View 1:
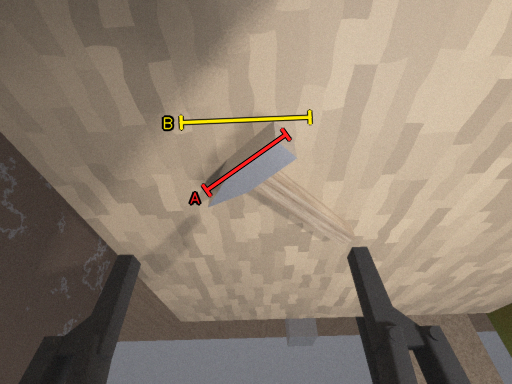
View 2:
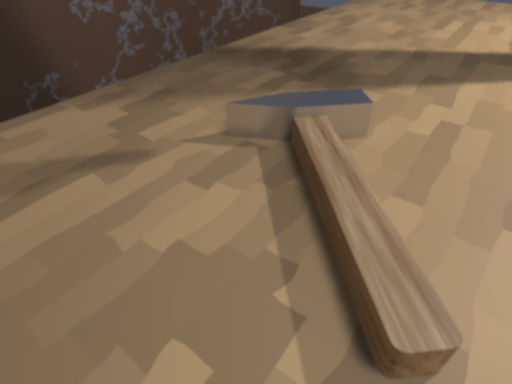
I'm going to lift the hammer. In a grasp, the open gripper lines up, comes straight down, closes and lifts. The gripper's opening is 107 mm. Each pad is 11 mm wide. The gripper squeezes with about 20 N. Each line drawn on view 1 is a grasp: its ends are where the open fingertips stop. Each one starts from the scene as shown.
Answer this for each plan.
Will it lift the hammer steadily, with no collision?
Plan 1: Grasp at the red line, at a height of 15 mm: No
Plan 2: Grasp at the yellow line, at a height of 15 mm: No
